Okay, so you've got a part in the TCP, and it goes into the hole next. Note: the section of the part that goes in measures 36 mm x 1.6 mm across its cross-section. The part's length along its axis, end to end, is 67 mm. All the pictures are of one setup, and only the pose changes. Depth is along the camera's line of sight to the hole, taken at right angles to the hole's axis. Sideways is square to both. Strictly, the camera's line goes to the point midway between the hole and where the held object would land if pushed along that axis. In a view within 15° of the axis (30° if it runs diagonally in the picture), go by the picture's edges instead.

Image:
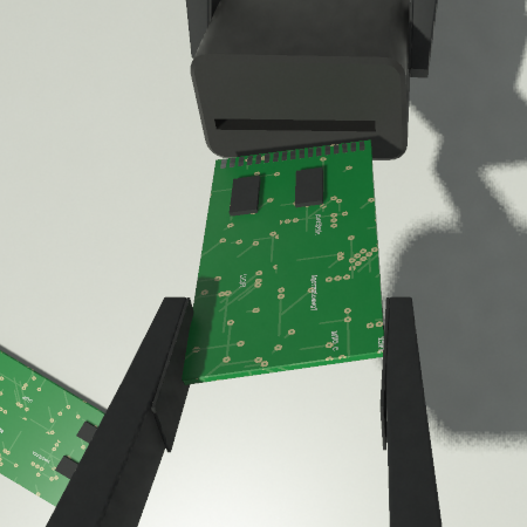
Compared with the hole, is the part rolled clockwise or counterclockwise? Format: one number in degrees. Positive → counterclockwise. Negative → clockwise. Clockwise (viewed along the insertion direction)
6

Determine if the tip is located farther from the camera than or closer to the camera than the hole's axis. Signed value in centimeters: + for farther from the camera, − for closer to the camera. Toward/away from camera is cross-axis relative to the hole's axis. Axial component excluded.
0.36

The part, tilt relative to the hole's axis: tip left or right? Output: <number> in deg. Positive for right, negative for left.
-6

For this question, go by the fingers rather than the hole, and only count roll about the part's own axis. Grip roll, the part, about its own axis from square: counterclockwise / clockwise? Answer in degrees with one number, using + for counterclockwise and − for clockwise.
6

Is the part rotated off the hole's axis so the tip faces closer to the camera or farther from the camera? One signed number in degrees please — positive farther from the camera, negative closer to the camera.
-1

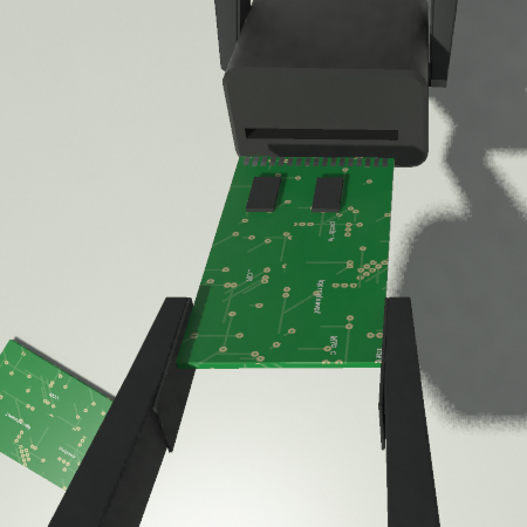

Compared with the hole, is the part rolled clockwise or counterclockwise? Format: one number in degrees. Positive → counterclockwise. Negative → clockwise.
0

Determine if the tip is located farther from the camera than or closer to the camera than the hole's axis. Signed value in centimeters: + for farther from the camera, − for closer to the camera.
0.00

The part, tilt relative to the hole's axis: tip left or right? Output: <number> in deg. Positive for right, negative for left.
0

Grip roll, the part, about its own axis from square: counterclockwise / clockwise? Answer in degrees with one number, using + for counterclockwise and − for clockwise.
0

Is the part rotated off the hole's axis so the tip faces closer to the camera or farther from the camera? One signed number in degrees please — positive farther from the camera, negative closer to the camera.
0

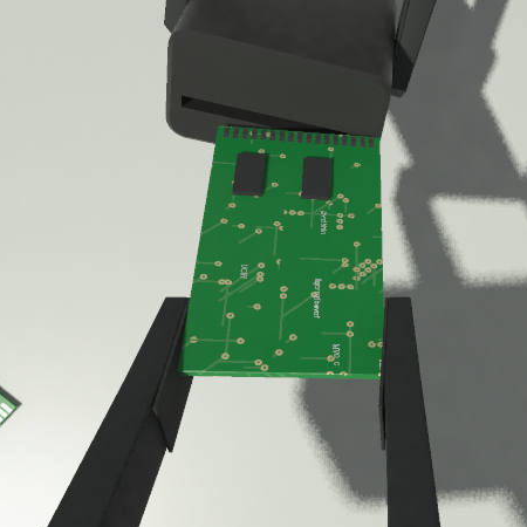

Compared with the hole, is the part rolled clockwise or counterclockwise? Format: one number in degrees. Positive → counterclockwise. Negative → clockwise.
7

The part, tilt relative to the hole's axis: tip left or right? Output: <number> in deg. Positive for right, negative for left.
-6

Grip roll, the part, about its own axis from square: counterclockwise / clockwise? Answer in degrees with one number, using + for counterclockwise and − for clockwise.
-7

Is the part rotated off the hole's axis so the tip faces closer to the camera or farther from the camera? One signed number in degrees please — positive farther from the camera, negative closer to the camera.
-7

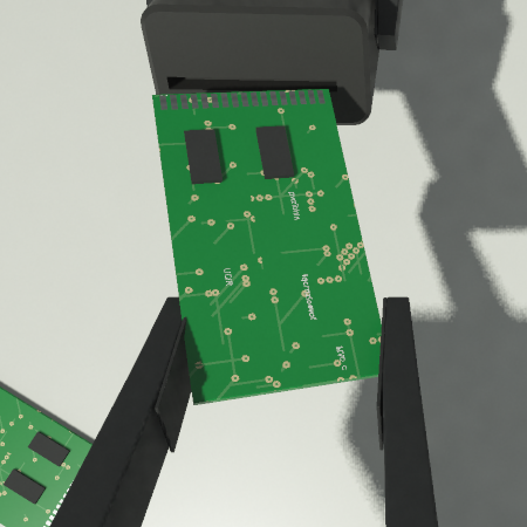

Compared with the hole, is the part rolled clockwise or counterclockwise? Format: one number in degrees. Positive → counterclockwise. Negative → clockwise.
-9

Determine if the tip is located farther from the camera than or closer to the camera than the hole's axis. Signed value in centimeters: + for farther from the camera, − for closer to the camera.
-0.24

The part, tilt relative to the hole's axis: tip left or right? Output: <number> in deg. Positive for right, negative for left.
-26

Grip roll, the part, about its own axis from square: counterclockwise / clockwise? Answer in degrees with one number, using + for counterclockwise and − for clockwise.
-12

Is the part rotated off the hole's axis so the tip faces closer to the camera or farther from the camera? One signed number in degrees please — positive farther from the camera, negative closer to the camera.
-21

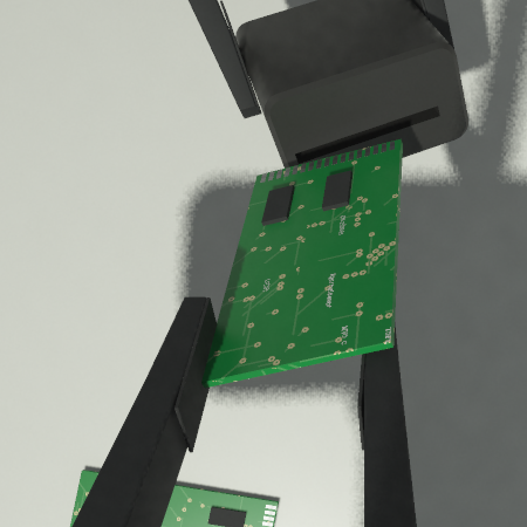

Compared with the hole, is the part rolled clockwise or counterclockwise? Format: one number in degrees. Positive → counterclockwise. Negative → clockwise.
5

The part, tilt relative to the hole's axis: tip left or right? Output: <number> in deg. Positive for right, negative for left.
18

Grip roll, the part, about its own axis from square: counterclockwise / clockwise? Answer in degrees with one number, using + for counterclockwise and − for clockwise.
17

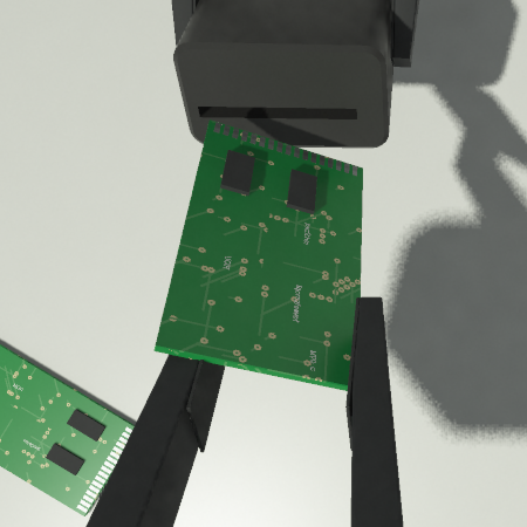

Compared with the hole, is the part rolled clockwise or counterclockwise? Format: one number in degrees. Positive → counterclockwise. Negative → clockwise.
-23

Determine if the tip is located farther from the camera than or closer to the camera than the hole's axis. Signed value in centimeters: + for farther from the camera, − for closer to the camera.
0.16

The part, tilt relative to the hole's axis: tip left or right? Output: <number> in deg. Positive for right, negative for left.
-4

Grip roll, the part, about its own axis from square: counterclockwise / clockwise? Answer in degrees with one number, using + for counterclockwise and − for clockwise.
-23

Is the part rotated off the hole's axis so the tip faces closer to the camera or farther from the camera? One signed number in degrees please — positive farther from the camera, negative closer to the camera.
-3

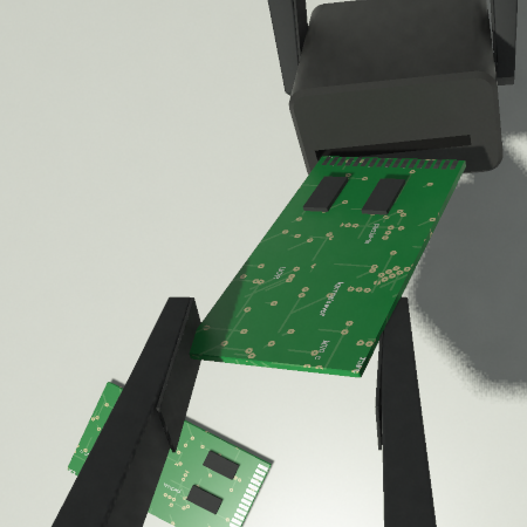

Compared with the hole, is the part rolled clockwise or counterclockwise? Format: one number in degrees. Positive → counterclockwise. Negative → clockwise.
3

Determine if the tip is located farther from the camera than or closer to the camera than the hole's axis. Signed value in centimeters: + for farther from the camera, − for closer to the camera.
0.00

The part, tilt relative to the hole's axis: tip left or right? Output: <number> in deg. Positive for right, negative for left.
17

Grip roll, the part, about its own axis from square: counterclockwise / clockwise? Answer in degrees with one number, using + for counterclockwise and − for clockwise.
11

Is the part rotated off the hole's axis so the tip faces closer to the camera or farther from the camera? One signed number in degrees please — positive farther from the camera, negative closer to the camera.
-3

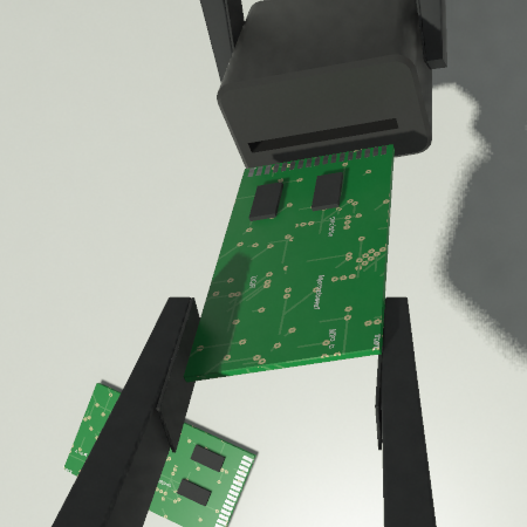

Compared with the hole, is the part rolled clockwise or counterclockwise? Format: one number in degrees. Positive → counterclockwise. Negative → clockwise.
0

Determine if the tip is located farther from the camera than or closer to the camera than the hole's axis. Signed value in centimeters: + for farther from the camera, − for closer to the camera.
0.01

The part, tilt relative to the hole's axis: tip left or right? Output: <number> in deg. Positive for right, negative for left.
0

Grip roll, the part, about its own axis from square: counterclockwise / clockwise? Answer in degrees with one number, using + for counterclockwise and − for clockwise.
12

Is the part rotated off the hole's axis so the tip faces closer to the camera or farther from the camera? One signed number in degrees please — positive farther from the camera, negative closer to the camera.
0
